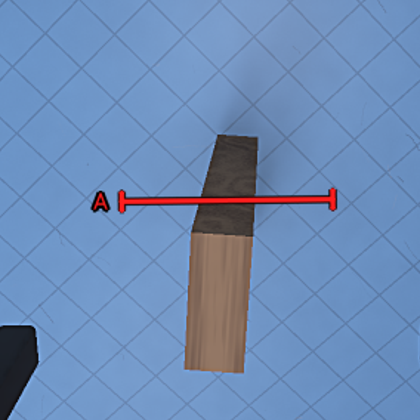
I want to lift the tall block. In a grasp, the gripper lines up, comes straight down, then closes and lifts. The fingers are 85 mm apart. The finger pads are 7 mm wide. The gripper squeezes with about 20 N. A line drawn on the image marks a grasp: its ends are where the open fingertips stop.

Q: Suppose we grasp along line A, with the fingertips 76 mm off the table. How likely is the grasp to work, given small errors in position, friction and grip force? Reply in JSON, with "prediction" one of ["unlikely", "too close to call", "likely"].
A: {"prediction": "likely"}
